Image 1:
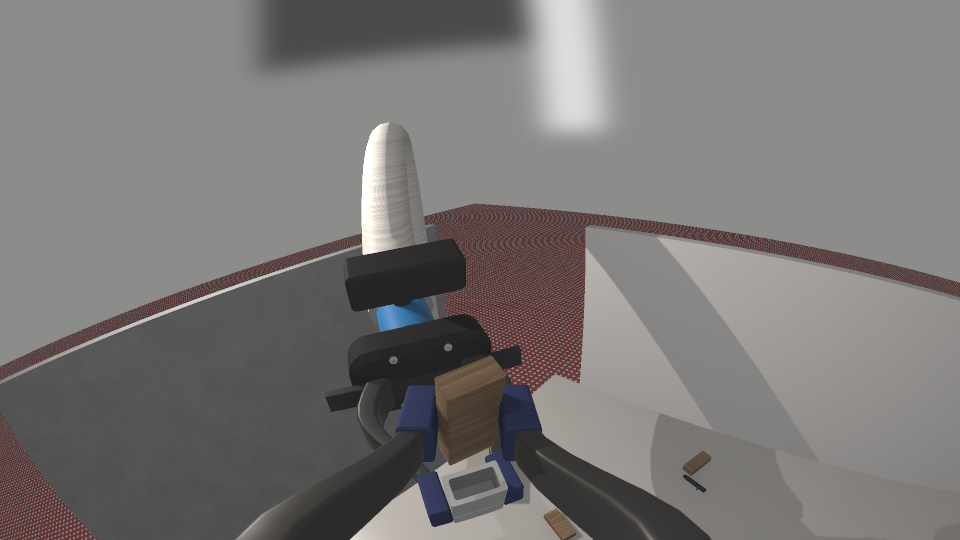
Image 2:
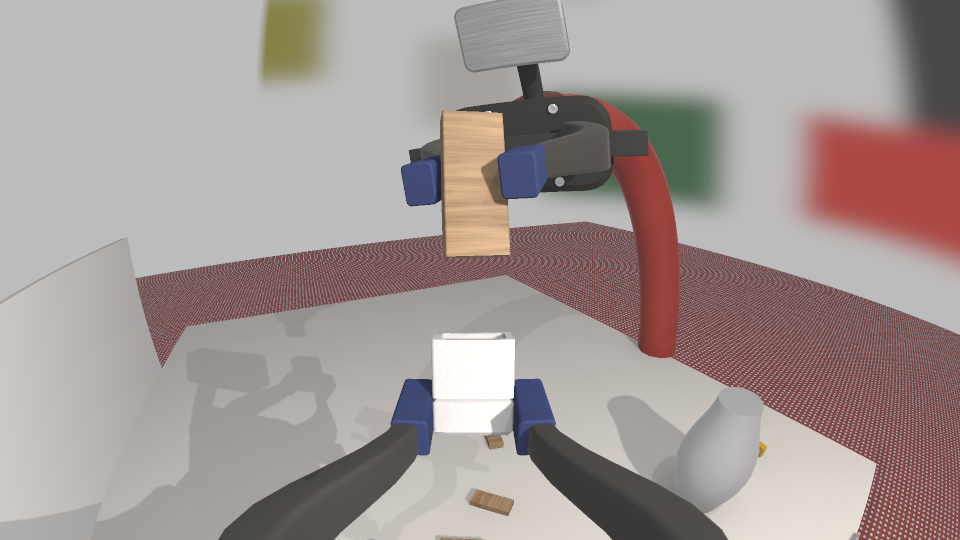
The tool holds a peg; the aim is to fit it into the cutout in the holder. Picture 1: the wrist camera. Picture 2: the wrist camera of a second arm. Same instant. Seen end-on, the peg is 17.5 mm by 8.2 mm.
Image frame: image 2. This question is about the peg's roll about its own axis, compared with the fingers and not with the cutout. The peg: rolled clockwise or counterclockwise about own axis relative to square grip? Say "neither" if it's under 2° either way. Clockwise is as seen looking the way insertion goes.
counterclockwise
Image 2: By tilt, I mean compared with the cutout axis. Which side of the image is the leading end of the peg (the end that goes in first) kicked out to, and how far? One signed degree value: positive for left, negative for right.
-2°
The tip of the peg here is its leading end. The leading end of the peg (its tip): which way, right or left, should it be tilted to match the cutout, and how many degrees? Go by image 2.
Left, 2°
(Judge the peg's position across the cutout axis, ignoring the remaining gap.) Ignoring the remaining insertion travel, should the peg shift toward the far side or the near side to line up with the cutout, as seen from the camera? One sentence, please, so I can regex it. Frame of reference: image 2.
It should shift toward the far side.
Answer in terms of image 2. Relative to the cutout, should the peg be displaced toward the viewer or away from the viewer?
Away from the viewer
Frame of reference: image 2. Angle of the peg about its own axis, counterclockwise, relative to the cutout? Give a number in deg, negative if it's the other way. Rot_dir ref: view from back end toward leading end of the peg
10
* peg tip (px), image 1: (466, 446)
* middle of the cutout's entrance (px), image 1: (474, 483)
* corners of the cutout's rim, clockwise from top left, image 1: (447, 479), (492, 465), (501, 486), (455, 500)
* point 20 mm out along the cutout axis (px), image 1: (474, 464)
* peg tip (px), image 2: (476, 256)
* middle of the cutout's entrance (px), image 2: (473, 335)
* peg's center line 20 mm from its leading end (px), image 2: (473, 185)
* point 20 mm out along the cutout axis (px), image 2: (473, 267)
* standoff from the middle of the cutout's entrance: 23 mm
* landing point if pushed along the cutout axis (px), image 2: (476, 339)
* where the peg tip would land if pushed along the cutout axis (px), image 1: (467, 470)
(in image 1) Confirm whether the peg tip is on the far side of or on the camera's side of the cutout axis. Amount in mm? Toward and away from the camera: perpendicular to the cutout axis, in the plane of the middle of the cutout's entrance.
6 mm to the far side
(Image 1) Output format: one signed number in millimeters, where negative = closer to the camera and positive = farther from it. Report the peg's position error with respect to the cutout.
6
